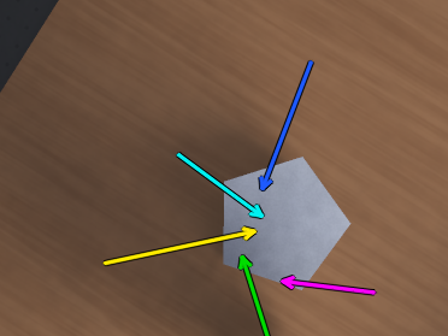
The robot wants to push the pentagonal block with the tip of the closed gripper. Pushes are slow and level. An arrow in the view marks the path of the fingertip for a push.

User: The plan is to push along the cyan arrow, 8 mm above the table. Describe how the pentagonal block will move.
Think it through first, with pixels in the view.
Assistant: The push goes from (178, 154) to (261, 215).
In the view, it goes mostly right.
The center of mass is at (278, 225).
The push's line passes through the center of mass.
Pushing right, through the center of mass, slides it with almost no turn.
Answer: It slides along with almost no turn.
